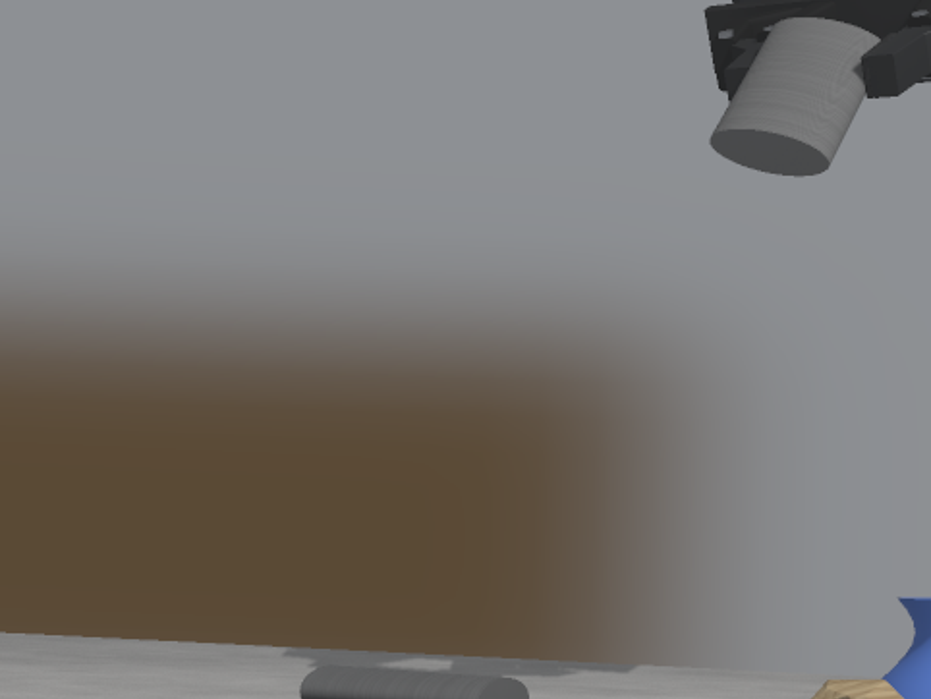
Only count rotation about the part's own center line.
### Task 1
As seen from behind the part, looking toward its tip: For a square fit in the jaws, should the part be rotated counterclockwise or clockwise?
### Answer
clockwise
